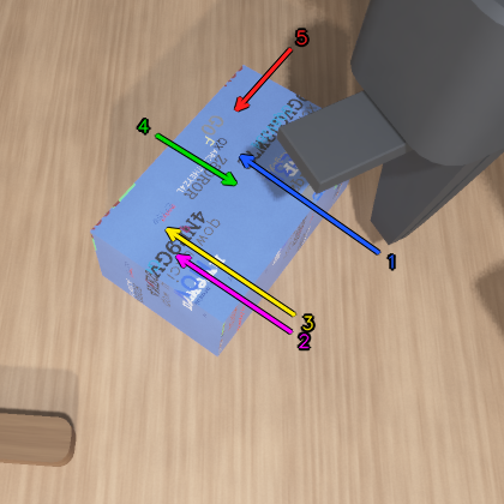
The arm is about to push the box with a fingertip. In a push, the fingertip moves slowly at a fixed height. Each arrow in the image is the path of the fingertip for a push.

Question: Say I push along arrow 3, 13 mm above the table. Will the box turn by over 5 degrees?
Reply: Yes
